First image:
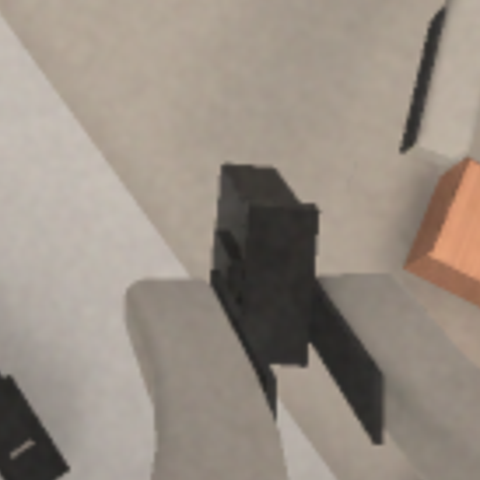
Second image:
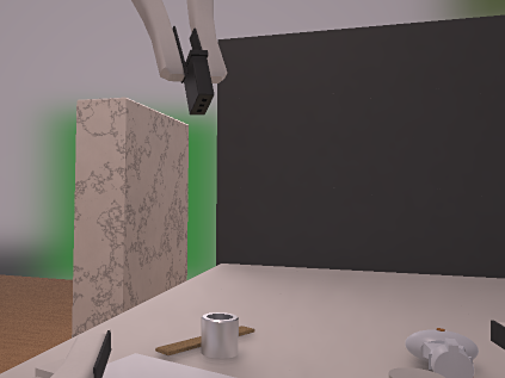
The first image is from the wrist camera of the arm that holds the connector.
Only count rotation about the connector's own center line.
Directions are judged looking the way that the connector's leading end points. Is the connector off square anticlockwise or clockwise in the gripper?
Clockwise
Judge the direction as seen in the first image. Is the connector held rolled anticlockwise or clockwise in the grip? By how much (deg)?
6° clockwise
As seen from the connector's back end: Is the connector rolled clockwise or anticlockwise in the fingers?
Clockwise
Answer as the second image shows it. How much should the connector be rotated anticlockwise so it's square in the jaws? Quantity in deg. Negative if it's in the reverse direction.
-6
